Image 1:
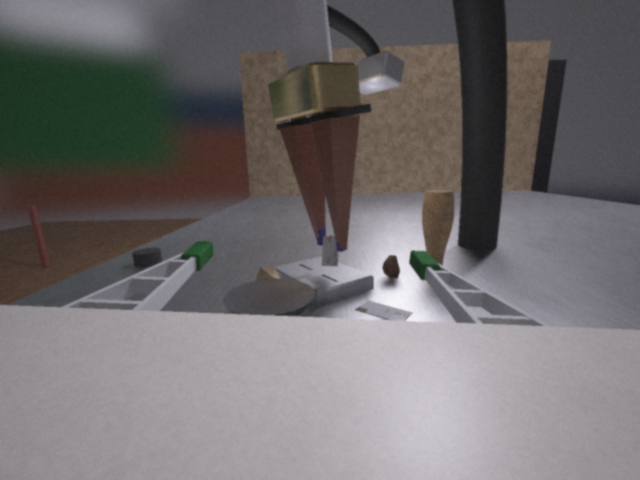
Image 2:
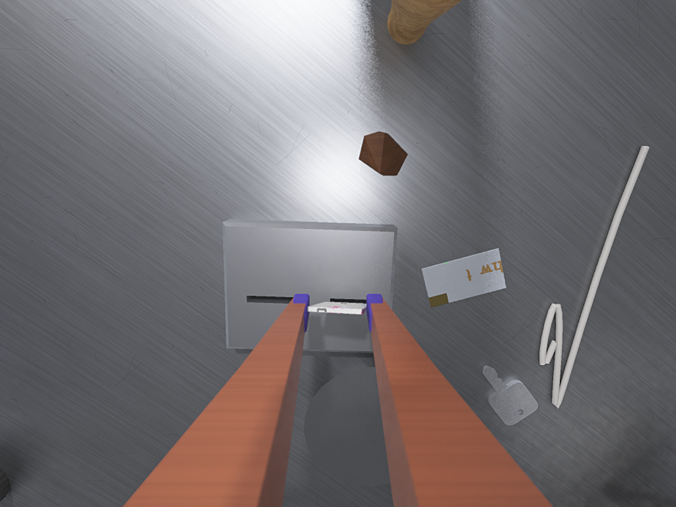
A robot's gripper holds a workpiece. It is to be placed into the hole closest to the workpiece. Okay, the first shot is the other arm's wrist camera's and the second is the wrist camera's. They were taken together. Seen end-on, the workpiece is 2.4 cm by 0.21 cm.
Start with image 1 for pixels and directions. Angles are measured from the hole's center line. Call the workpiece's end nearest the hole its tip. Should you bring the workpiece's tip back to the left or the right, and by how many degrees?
The right, 4.2°
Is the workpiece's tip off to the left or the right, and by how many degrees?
The left, 4.2°
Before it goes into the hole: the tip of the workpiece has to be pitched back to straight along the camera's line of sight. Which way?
Away from the lens
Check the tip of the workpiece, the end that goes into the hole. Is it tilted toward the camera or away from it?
Toward the camera
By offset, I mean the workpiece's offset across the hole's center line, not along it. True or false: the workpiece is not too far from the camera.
False
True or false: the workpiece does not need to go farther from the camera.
True
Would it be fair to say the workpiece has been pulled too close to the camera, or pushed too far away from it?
pushed
